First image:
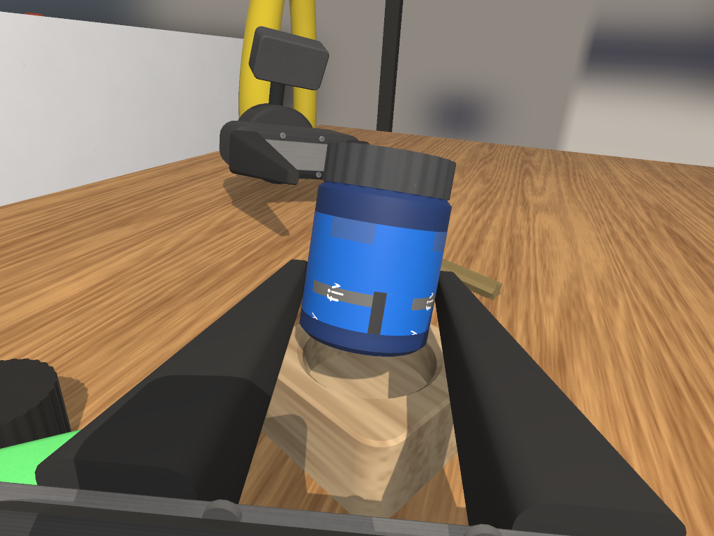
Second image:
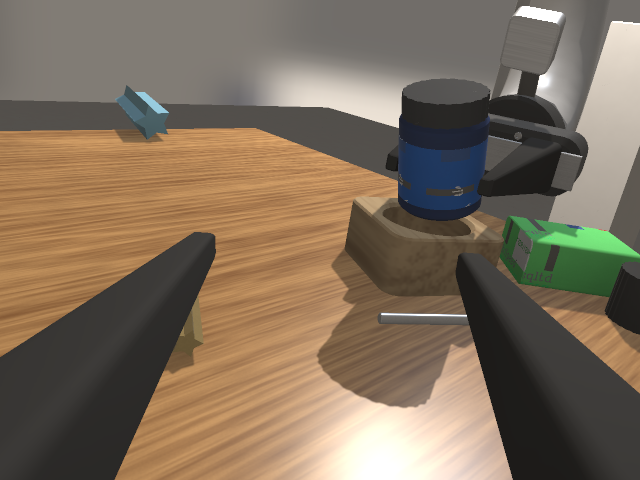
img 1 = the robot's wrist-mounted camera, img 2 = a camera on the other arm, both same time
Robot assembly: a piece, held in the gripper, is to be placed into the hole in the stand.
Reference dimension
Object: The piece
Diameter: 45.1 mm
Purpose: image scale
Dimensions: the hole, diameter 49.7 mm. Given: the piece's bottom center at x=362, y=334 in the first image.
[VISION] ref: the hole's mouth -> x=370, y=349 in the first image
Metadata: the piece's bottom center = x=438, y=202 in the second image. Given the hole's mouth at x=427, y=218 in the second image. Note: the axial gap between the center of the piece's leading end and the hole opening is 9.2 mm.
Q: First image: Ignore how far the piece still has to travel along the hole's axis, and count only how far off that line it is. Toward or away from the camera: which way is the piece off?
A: Toward the camera
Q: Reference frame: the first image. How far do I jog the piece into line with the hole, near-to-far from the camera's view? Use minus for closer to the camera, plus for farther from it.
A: +4.3 mm
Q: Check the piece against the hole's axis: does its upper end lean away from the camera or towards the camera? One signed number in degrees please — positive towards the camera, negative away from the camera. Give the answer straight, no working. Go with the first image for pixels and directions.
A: -15
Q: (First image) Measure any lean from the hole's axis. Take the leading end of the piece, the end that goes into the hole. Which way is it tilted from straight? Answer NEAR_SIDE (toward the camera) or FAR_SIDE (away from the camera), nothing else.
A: NEAR_SIDE
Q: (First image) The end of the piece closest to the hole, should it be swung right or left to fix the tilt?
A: It should be swung right.
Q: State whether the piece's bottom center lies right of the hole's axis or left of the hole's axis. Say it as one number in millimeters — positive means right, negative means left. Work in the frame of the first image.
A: -3.2
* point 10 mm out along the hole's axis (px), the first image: x=372, y=326
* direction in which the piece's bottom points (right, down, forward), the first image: [-0.15, 0.98, 0.15]
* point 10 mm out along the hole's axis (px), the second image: x=430, y=201
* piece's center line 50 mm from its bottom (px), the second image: x=444, y=115
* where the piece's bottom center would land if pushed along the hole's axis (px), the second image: x=435, y=218
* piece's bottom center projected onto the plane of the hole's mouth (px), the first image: x=360, y=355
